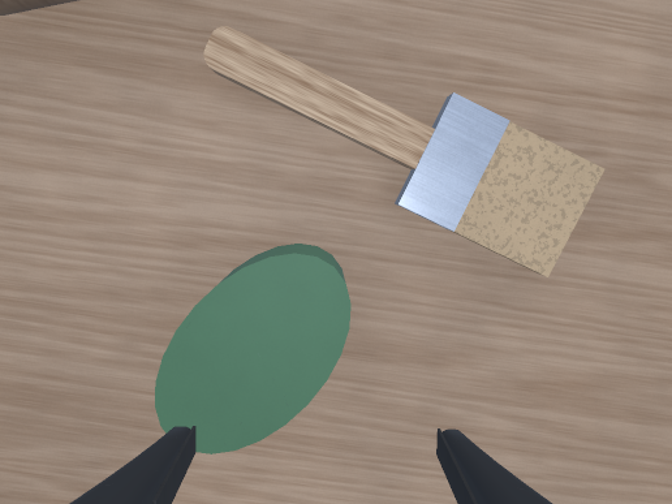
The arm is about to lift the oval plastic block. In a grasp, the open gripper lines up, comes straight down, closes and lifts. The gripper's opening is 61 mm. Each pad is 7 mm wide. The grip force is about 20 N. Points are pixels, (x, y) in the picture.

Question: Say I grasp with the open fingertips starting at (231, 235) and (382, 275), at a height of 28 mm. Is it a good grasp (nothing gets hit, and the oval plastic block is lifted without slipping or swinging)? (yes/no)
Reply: no
